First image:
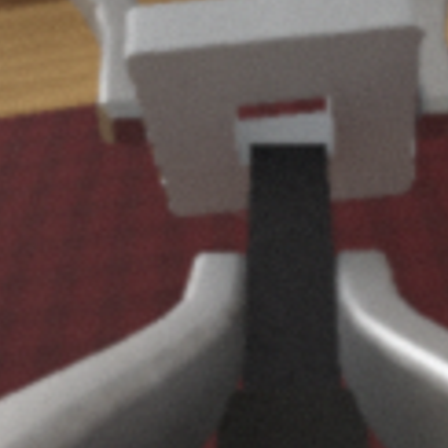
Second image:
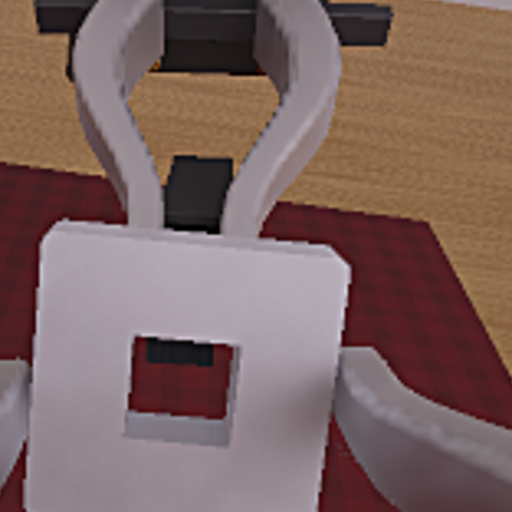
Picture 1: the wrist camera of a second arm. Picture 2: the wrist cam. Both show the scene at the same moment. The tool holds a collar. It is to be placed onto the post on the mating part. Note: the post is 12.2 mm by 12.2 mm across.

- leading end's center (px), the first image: (283, 132)
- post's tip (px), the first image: (289, 169)
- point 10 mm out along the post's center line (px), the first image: (288, 128)
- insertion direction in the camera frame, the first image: [0.00, 0.68, -0.74]
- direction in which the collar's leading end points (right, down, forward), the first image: [0.08, 0.78, -0.63]
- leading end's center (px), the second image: (181, 368)
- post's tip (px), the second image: (180, 334)
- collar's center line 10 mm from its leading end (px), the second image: (181, 391)
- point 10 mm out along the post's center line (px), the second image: (176, 360)
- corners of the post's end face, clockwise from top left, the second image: (147, 300), (216, 304), (212, 366), (145, 362)
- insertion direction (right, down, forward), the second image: [0.09, -0.32, 0.94]
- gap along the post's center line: 1.04 cm
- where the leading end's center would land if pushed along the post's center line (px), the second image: (184, 341)
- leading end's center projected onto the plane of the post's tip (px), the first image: (284, 175)

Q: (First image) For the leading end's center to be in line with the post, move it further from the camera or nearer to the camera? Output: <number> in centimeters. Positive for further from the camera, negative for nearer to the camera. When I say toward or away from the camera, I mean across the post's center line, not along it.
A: -0.13

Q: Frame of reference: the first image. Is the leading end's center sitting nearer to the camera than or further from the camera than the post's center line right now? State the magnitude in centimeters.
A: further, 0.13 cm

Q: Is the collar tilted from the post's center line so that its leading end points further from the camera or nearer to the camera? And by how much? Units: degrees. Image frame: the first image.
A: further, 8 degrees

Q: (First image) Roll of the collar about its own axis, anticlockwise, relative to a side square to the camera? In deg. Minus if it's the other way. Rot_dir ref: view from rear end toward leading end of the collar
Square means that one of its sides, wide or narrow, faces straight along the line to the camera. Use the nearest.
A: 0

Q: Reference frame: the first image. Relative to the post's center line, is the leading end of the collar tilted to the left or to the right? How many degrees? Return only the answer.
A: right, 4 degrees

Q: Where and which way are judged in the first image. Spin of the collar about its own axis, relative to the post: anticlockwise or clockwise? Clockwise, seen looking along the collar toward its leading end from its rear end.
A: clockwise

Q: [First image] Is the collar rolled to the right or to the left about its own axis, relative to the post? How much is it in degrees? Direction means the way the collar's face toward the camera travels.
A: left, 3 degrees

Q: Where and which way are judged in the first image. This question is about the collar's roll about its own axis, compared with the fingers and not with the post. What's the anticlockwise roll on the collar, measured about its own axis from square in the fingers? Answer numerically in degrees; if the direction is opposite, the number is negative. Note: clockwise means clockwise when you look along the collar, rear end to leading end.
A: -8

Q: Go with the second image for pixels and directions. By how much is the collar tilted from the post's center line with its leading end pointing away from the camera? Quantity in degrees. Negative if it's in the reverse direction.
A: 9

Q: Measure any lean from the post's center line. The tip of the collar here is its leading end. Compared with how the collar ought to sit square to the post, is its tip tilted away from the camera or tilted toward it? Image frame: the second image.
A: Away from the camera
